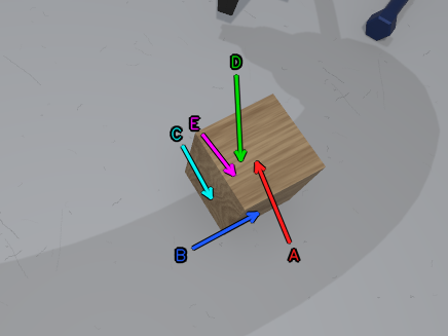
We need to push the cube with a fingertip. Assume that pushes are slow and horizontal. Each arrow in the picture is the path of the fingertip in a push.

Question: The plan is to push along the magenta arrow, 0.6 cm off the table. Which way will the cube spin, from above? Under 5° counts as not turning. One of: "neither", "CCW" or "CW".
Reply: neither
